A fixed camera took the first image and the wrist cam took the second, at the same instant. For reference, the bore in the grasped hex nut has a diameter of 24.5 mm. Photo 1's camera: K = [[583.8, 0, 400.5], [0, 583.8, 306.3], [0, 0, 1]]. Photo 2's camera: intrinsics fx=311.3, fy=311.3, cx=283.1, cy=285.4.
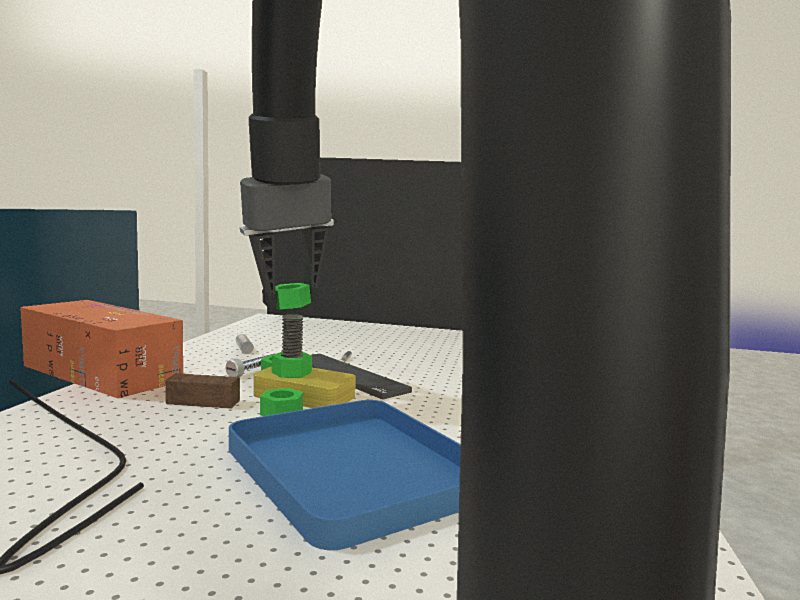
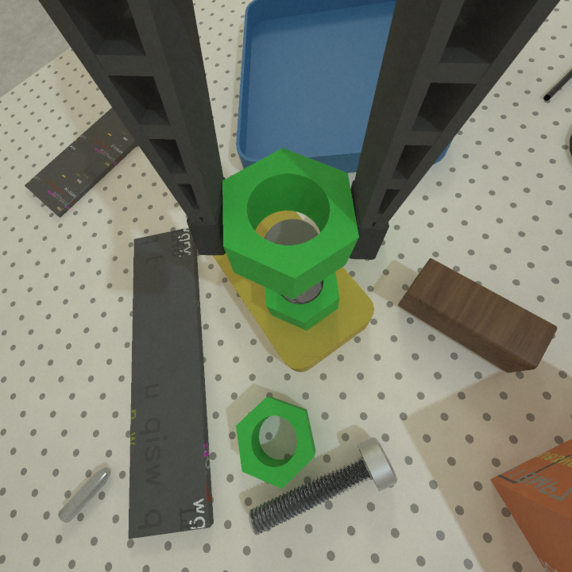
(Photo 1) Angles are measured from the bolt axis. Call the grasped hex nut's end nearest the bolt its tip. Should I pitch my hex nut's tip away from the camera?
No.

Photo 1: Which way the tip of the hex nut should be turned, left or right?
It should be turned to the left.

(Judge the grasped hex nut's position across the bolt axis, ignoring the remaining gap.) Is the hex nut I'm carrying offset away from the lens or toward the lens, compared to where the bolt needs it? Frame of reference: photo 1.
It's offset away from the lens.

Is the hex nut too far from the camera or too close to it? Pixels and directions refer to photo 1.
Too far from the camera, by 4.6 mm.
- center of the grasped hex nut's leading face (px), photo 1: (291, 304)
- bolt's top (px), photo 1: (292, 316)
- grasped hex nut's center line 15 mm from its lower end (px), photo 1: (289, 291)
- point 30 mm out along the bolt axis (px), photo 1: (293, 289)
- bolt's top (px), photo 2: (291, 243)
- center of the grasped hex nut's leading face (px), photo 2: (287, 240)
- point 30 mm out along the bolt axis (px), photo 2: (280, 197)
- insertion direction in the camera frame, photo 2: [0.13, 0.33, 0.93]
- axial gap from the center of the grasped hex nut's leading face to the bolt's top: 11.9 mm
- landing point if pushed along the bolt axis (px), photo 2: (291, 254)
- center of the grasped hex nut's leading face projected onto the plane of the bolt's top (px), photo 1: (291, 315)

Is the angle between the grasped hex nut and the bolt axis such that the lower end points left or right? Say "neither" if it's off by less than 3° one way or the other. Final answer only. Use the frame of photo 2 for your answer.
left
